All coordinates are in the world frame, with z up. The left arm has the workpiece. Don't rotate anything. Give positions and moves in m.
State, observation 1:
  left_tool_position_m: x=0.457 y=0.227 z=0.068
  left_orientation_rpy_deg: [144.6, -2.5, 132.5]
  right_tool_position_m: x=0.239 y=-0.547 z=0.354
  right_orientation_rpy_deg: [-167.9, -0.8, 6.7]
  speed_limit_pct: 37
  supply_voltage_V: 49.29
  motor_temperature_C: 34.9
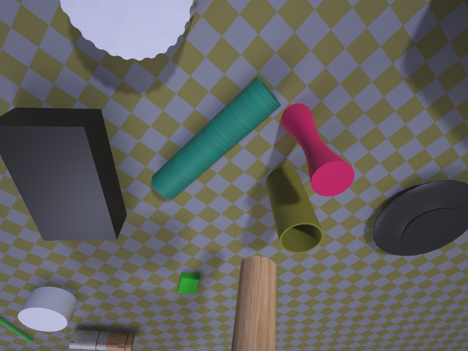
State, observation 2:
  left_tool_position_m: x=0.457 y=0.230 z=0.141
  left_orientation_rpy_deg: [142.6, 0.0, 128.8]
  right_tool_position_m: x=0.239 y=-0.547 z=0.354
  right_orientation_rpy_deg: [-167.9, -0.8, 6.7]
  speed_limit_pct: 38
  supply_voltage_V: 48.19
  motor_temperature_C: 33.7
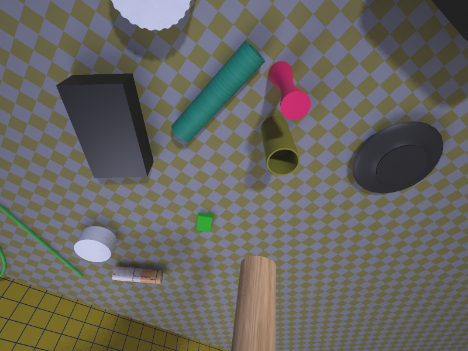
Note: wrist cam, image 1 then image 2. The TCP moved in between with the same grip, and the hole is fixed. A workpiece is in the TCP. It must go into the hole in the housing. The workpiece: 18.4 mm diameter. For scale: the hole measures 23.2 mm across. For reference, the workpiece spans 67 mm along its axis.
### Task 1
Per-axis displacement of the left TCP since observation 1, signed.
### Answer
x=0.000 y=0.003 z=0.073
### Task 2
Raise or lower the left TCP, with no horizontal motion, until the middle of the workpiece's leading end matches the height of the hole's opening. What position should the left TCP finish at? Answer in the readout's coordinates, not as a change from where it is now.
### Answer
x=0.457 y=0.230 z=0.051
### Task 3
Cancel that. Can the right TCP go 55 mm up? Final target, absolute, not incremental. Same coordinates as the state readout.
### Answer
x=0.239 y=-0.547 z=0.409
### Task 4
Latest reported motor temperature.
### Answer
33.7 C
